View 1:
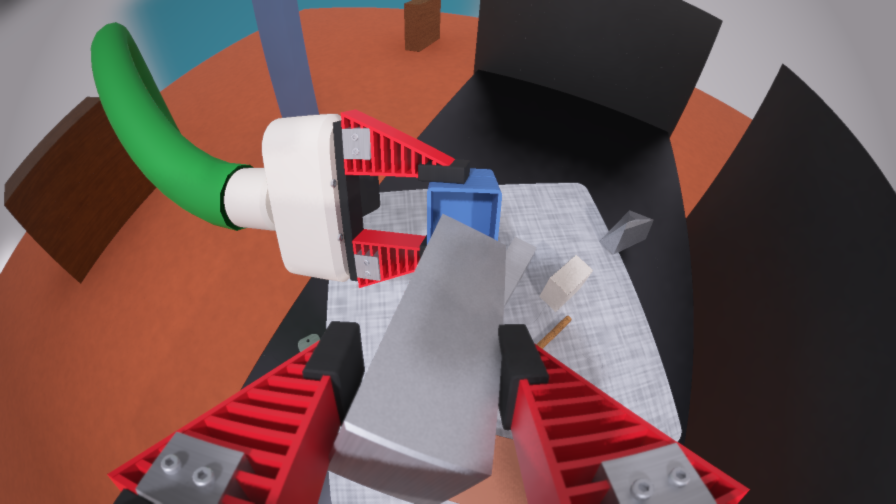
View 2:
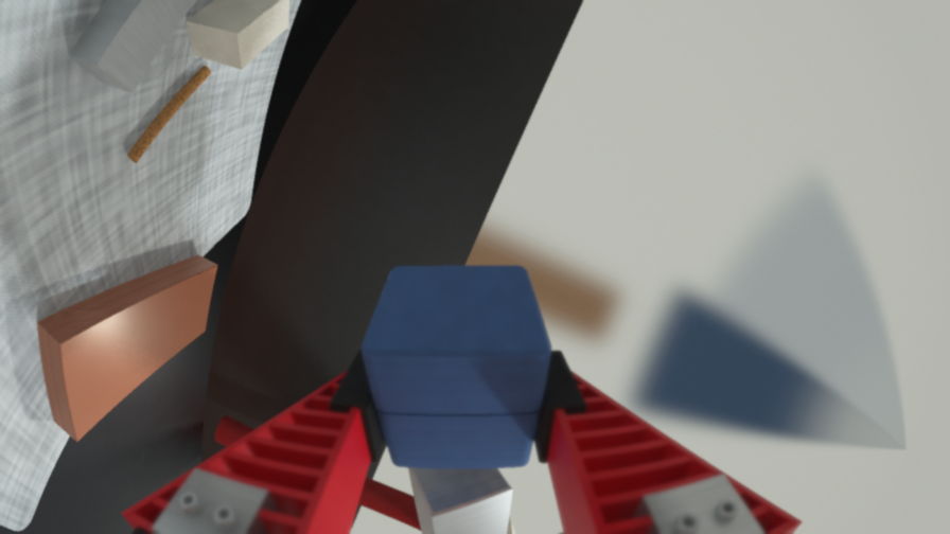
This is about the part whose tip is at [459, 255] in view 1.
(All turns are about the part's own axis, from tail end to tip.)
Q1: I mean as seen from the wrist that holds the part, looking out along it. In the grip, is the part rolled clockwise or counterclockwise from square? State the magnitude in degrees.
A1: 23° clockwise
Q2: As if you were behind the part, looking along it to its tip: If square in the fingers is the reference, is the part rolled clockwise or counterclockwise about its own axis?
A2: clockwise
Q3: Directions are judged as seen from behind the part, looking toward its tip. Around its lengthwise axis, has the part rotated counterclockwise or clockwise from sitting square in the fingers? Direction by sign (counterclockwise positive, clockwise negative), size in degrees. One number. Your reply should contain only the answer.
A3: -23
